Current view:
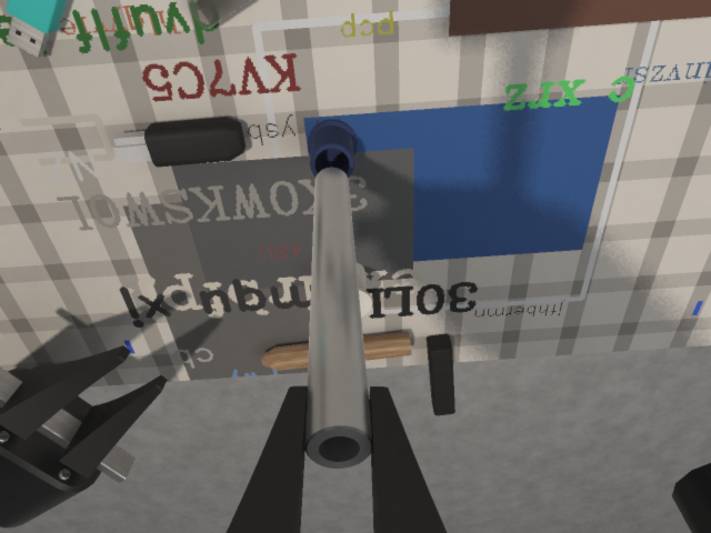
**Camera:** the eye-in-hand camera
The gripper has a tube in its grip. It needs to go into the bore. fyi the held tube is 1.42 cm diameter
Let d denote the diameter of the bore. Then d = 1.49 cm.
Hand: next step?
Shift the tube 4.2 mm closer to the camera. Then slide it straight in.
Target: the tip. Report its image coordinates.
(331, 183)
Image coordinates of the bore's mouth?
(332, 164)
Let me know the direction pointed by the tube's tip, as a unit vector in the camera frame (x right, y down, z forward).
[-0.05, -0.56, 0.82]
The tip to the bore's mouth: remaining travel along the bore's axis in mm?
9.0 mm
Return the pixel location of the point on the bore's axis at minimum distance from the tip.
(332, 174)
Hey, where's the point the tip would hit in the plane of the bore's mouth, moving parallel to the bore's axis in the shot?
(331, 173)
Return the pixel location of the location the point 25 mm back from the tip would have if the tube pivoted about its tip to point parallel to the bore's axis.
(331, 213)
